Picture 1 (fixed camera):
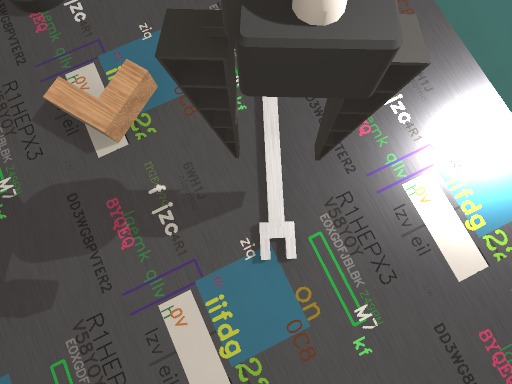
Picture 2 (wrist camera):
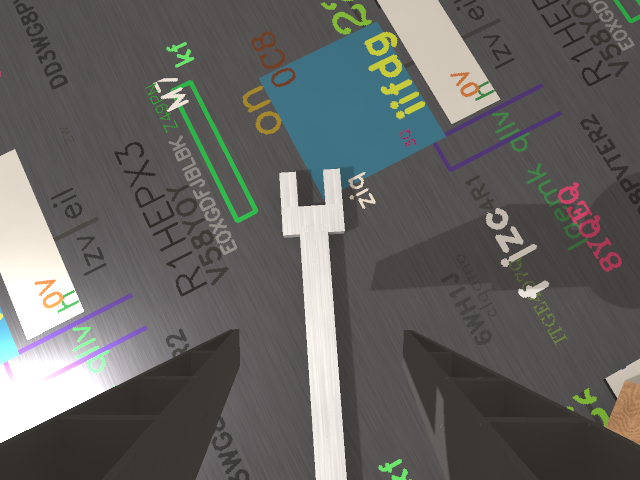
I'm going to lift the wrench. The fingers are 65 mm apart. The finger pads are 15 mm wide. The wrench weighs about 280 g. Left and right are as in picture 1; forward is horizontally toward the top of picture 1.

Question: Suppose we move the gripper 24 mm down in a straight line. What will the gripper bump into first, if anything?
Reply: Nothing
